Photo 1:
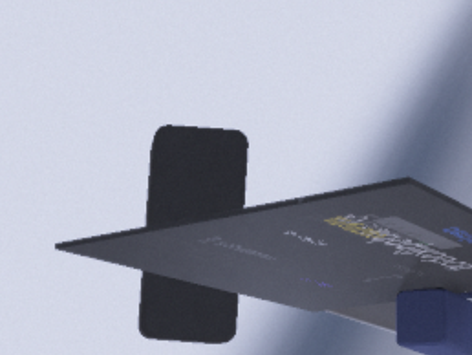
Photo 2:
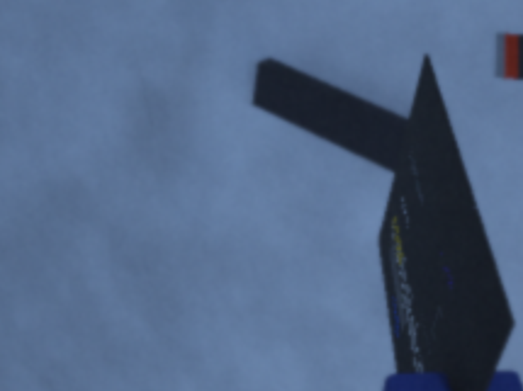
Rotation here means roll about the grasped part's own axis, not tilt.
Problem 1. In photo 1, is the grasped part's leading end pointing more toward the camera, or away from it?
toward
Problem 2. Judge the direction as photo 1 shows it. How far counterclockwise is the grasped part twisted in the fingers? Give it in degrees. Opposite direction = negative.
4
